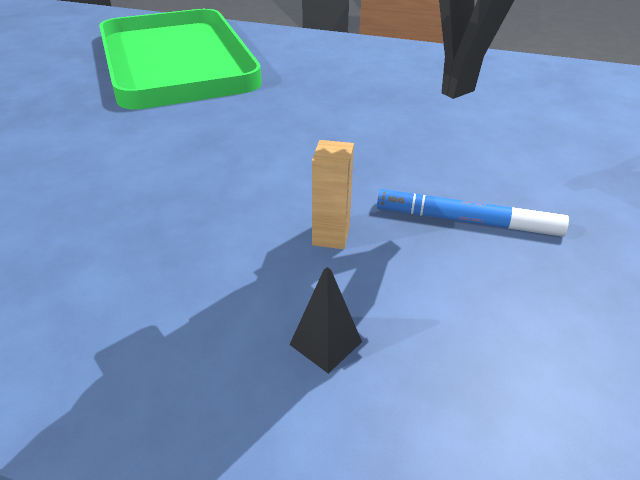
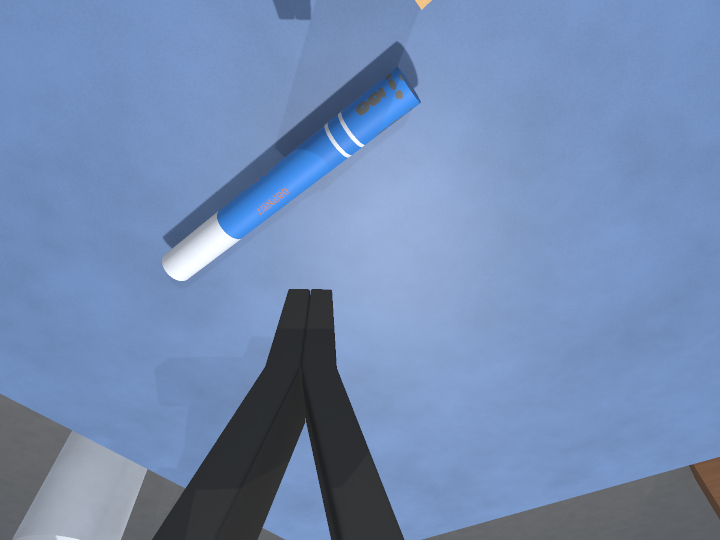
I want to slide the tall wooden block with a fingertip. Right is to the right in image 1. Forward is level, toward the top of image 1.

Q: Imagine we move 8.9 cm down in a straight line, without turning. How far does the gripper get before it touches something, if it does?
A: About 8.5 cm
